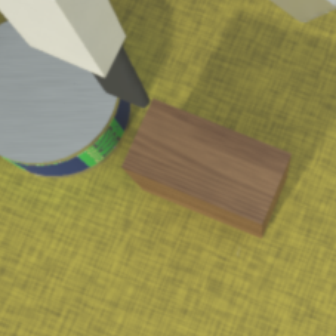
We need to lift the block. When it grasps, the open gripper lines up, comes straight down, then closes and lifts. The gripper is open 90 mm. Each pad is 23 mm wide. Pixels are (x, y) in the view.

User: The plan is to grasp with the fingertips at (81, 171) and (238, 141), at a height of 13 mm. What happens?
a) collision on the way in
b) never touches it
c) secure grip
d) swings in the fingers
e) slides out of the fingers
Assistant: a
